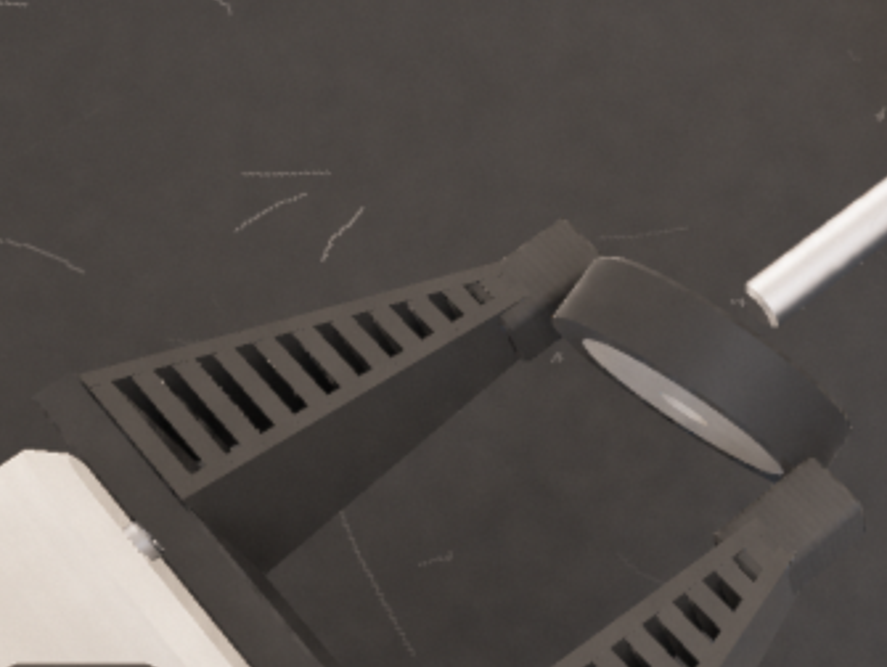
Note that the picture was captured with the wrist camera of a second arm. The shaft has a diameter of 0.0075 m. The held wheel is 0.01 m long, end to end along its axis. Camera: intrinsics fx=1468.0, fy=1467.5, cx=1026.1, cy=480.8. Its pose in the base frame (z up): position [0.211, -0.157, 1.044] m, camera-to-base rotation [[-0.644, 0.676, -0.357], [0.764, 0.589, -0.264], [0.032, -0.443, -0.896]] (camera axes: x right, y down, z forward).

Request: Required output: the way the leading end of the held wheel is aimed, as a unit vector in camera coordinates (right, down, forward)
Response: [0.52, -0.83, 0.22]
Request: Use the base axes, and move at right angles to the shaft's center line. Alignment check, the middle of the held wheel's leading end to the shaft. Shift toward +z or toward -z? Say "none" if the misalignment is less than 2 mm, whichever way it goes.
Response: none
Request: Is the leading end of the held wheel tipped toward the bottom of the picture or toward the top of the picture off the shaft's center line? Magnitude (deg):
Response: 17° up
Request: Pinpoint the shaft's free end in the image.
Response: [756, 309]
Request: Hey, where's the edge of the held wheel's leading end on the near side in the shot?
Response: [754, 329]
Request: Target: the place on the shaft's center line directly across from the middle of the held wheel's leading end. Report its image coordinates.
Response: [716, 339]
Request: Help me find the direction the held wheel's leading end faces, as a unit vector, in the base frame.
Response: [-0.97, -0.15, 0.19]
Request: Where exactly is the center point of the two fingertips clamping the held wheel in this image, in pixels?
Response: [711, 370]
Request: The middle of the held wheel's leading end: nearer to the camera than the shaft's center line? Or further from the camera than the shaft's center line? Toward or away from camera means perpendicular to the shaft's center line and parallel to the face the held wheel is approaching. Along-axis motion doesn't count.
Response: nearer
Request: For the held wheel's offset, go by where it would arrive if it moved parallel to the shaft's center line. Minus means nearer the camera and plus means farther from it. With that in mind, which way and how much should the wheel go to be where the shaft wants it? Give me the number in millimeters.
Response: +2.2 mm
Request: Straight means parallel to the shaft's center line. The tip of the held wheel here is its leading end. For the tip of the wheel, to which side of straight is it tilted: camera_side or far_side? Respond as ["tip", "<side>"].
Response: ["tip", "camera_side"]
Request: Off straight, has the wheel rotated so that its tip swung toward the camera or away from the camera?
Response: Toward the camera
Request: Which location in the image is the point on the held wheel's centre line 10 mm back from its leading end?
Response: [685, 406]
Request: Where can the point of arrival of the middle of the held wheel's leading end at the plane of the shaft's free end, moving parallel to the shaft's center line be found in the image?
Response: [766, 316]
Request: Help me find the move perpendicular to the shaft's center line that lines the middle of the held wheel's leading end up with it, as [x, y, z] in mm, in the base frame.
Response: [-0.2, -2.5, -1.1]
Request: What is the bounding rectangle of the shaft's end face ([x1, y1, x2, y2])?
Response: [742, 292, 770, 326]
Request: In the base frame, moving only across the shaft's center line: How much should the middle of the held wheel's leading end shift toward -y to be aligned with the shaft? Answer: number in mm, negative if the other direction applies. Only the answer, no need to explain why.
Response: 2.5
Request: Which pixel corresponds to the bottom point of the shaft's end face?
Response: [769, 326]
